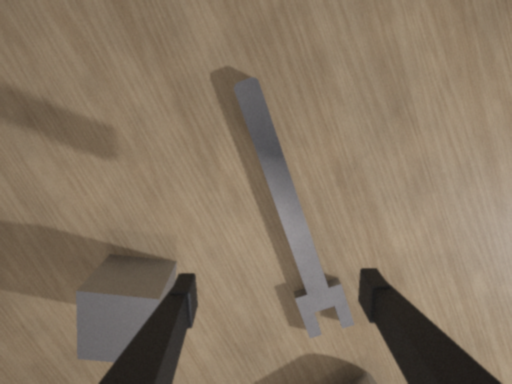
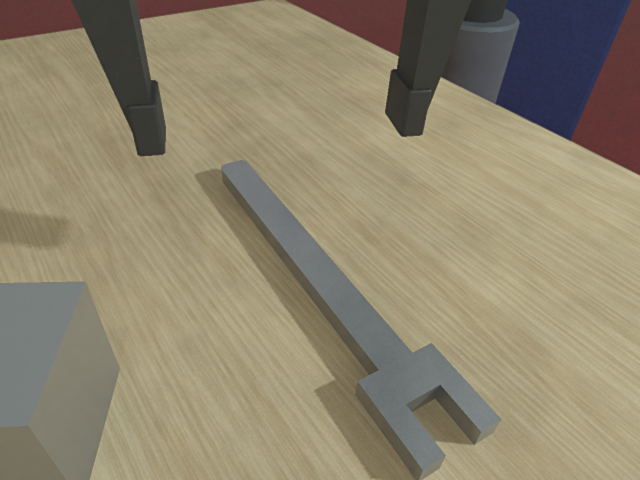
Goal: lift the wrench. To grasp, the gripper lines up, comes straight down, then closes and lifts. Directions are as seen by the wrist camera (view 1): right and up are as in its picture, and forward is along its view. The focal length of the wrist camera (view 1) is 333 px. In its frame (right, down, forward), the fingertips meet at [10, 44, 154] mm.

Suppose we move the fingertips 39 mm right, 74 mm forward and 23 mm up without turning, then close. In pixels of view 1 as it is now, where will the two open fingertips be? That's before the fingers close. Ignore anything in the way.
[272, 224] and [381, 221]

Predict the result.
It's held firmly, and lifts cleanly.
